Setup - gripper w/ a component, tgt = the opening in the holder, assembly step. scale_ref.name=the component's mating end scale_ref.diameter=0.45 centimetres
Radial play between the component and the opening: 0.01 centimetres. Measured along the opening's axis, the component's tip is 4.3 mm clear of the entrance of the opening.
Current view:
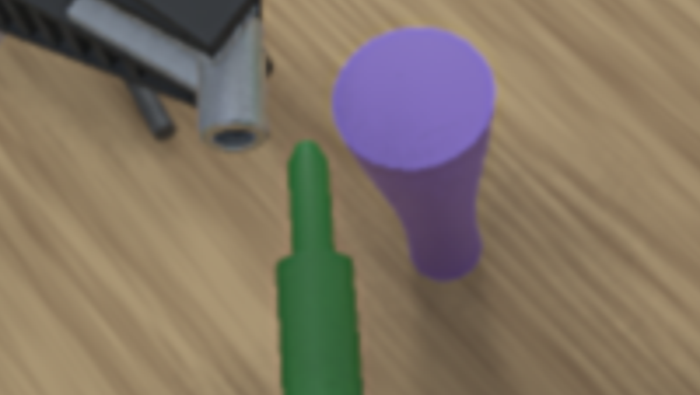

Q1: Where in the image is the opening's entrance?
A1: [234, 139]
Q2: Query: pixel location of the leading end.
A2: [306, 145]
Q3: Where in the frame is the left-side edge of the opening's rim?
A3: [213, 140]
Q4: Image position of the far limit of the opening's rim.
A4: [235, 148]
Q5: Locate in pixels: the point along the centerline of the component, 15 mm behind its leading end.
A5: [315, 278]
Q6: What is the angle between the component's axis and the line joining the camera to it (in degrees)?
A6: 64
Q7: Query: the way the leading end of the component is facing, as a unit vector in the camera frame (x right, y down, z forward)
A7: [-0.08, -0.93, 0.35]
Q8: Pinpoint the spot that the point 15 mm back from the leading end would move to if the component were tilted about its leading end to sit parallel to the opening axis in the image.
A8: [315, 277]
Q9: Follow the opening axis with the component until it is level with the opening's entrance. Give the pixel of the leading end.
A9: [304, 109]
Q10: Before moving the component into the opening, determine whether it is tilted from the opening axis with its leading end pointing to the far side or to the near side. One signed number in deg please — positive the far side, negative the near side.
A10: -1
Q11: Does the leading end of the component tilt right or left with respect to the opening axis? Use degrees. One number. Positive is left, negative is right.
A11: 0
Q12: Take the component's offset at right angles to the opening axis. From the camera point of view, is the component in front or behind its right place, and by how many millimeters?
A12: In front, 6.3 mm
